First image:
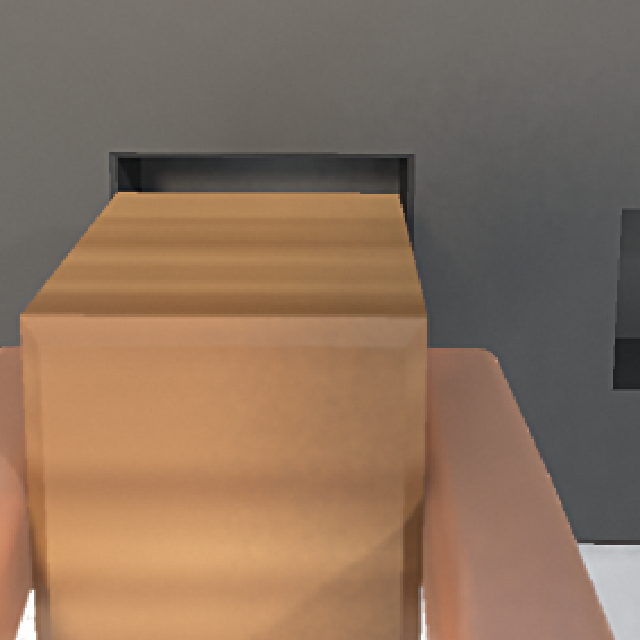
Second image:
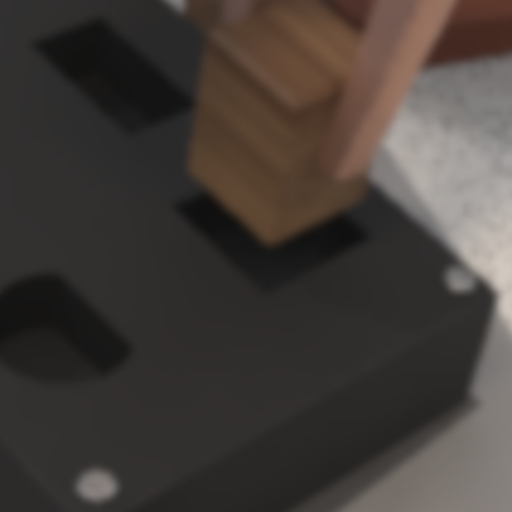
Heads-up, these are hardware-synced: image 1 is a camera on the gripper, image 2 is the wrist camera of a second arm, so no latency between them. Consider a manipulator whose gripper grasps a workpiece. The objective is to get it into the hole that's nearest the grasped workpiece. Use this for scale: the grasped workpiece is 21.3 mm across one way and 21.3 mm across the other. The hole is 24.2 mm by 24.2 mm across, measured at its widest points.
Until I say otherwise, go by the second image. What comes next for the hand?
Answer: It's lined up and straight, so slide it straight in.
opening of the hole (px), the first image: (262, 299)
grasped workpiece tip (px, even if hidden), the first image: (259, 322)
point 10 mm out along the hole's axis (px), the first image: (255, 338)
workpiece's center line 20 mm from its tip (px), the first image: (241, 424)
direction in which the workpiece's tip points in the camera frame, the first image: [-0.01, -0.20, 0.98]
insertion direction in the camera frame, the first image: [-0.01, -0.20, 0.98]
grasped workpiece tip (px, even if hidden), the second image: (276, 188)
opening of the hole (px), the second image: (273, 221)
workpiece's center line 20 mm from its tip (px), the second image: (292, 100)
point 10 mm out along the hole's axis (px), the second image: (281, 179)
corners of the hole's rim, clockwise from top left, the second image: (174, 205), (280, 155), (371, 236), (265, 291)
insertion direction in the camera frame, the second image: [-0.23, 0.67, 0.70]
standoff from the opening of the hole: 7.9 mm
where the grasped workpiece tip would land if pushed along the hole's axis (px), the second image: (269, 221)
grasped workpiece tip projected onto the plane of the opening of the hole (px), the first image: (265, 292)
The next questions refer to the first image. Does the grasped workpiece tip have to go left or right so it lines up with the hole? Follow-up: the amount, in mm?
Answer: 0.1 mm left
